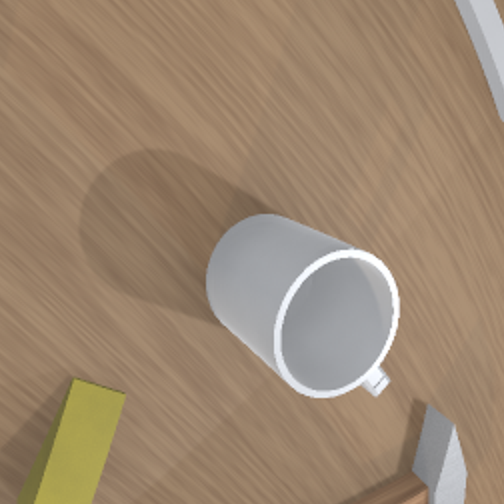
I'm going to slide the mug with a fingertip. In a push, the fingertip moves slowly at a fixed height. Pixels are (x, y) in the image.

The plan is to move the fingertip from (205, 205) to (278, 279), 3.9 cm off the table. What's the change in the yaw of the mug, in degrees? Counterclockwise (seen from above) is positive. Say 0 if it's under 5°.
0
